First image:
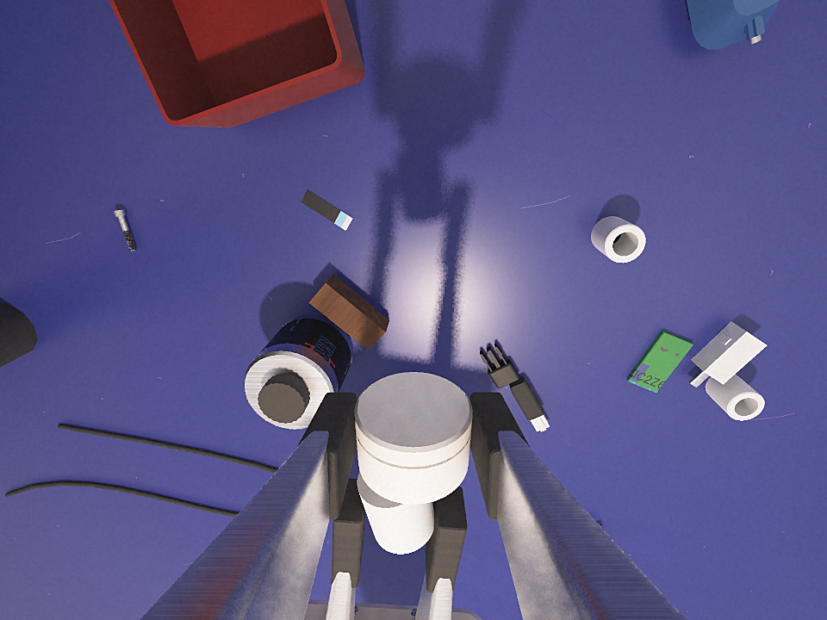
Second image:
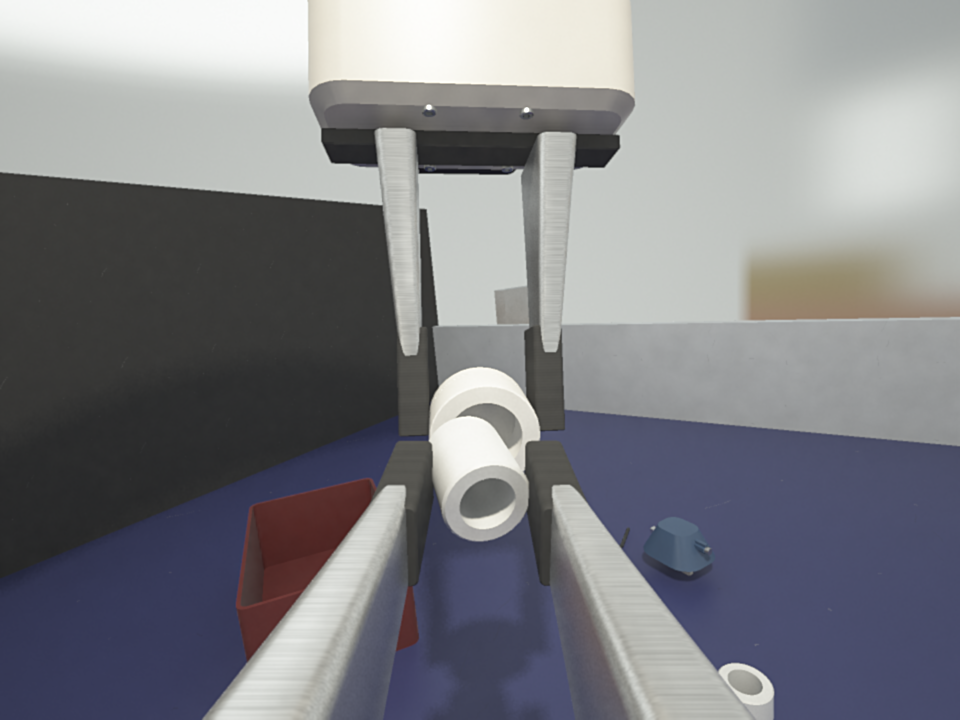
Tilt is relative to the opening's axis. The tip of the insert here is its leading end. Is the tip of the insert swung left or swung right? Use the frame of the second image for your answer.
It's swung left.
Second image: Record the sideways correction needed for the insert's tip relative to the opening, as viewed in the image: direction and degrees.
Right, 8°
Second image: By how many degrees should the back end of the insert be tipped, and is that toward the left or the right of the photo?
8°, toward the left.
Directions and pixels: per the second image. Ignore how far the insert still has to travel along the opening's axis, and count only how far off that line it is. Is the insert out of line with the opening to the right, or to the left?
left
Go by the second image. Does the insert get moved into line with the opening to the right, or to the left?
right
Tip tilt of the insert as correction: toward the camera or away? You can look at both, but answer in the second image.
As correction, the tip should be tilted 5° away from the camera.
